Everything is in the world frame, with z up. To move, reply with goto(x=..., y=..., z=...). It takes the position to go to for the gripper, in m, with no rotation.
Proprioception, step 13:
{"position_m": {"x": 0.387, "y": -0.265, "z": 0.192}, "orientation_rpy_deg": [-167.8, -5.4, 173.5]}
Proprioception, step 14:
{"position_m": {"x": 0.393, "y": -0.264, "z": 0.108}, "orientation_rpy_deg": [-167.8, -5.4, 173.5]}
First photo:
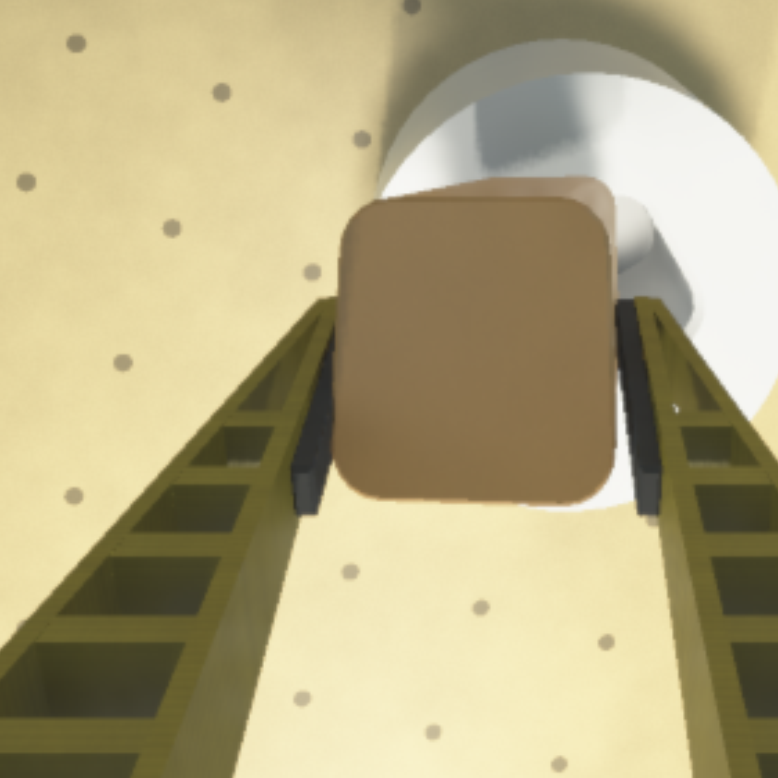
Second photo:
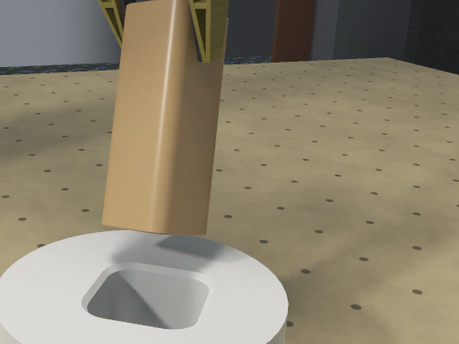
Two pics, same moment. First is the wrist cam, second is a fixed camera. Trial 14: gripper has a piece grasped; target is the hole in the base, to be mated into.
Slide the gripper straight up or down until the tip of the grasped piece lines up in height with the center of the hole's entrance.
goto(x=0.393, y=-0.264, z=0.094)

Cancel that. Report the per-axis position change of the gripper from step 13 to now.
{"x": 0.006, "y": 0.001, "z": -0.084}

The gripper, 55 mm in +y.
goto(x=0.393, y=-0.209, z=0.108)

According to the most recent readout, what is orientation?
[-167.8, -5.4, 173.5]
